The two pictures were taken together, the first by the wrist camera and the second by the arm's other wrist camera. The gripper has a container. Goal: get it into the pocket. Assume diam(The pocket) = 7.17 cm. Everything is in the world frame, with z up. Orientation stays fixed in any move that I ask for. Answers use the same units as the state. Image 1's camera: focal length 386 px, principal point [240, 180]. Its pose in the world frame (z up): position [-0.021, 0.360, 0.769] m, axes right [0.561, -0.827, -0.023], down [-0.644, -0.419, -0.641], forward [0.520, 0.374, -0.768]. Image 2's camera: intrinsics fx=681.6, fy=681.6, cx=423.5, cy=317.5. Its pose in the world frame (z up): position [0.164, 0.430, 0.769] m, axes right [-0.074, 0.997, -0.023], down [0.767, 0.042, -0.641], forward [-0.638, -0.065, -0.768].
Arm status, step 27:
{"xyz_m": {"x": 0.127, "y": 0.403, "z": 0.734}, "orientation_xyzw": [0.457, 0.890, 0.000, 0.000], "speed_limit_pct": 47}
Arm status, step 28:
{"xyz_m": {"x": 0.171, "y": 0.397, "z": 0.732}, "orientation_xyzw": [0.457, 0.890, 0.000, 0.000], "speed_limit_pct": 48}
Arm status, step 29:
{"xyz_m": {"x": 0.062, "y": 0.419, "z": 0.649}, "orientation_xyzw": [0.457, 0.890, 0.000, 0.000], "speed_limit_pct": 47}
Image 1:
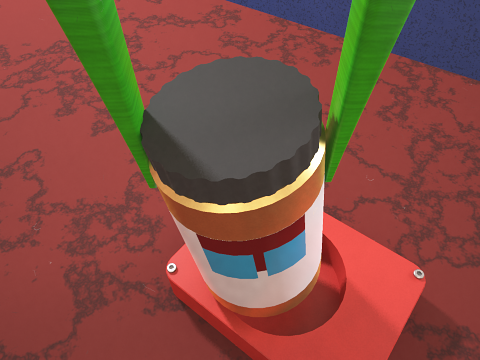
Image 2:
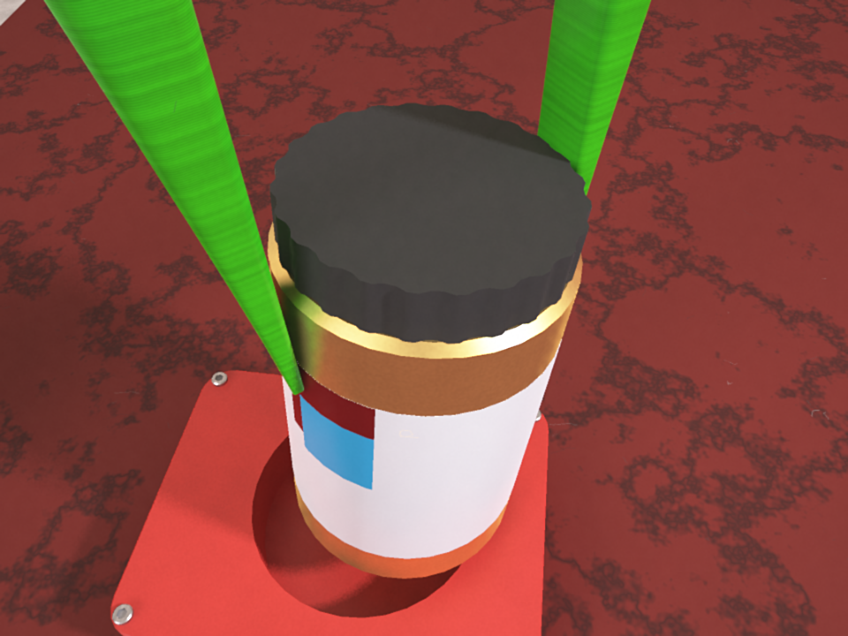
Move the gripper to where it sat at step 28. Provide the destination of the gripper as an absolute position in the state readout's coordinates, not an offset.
{"x": 0.171, "y": 0.397, "z": 0.732}
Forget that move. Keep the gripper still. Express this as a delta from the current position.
{"x": 0.000, "y": 0.000, "z": 0.000}
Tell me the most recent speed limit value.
47%
